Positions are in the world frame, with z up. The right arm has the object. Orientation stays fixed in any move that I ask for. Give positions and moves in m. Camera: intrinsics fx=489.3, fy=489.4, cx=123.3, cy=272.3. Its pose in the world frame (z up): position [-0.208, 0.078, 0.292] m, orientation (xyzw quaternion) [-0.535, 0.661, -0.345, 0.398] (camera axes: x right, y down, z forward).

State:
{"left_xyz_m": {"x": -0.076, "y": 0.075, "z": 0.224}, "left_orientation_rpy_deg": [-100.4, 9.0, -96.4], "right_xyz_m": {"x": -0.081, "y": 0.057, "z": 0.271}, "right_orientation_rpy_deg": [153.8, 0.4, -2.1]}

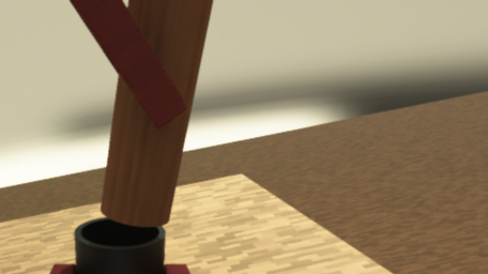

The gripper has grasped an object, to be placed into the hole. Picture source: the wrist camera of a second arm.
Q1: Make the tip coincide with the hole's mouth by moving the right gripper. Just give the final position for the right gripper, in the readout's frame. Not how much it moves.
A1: {"x": -0.077, "y": 0.062, "z": 0.265}
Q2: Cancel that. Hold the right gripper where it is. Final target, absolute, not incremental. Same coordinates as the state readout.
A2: {"x": -0.081, "y": 0.057, "z": 0.271}
